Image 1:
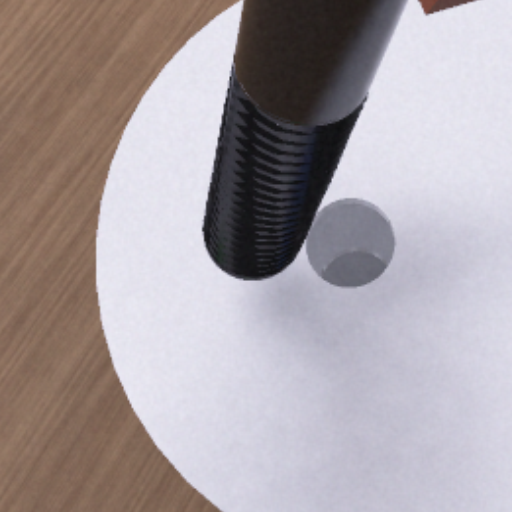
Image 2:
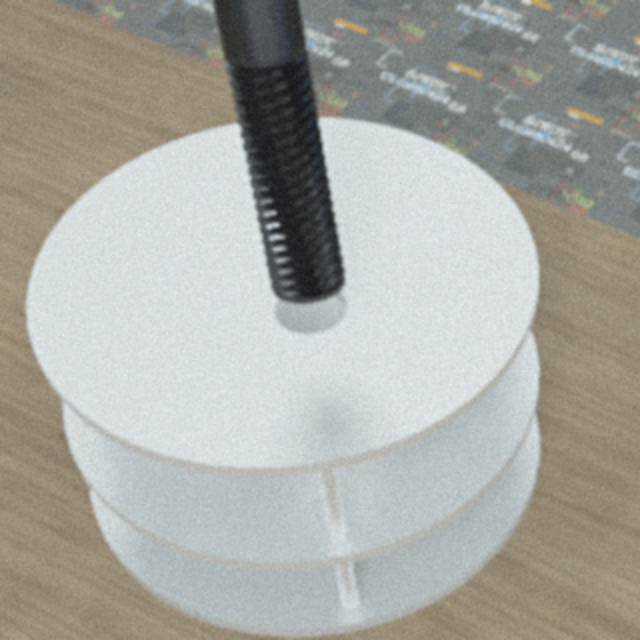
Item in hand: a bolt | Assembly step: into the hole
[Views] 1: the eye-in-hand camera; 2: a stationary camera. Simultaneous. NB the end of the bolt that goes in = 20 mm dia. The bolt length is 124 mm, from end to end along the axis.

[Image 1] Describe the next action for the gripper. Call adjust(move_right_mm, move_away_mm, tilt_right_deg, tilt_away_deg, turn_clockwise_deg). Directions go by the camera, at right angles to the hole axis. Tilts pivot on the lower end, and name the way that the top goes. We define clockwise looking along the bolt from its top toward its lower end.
adjust(18.8, -0.5, -15, 0, 0)
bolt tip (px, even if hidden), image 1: (253, 233)
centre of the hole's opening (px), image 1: (350, 241)
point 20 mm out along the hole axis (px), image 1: (346, 214)
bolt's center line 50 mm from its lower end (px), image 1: (290, 110)
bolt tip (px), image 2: (309, 286)
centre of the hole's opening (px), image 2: (310, 308)
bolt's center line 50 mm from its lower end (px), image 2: (275, 103)
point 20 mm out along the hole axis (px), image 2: (301, 255)
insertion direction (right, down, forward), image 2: [-0.05, 0.63, 0.78]
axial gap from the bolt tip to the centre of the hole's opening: 25.9 mm
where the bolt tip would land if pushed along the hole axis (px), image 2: (321, 356)
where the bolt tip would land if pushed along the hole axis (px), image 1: (269, 267)
